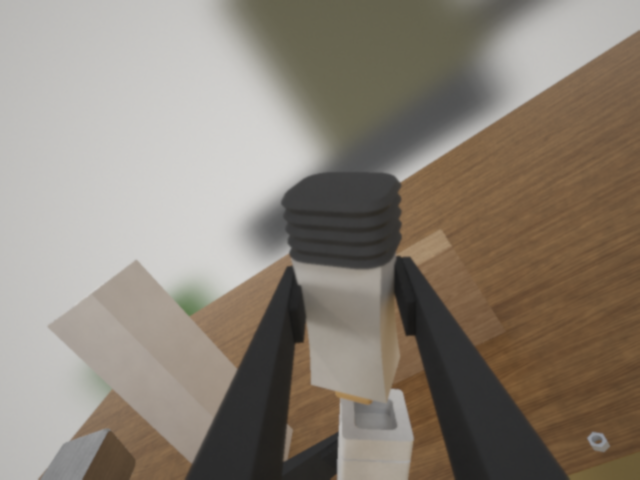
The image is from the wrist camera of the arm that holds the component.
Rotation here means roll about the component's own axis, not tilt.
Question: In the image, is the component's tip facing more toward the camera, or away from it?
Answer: away

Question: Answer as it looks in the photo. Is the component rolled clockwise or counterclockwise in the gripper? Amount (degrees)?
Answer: clockwise, 21 degrees

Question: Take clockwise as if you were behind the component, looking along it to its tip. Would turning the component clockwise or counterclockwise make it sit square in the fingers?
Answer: counterclockwise

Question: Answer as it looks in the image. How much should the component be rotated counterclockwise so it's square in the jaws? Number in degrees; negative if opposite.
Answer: +21

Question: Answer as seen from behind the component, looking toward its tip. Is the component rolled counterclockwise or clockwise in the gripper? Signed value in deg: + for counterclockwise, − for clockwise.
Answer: -21
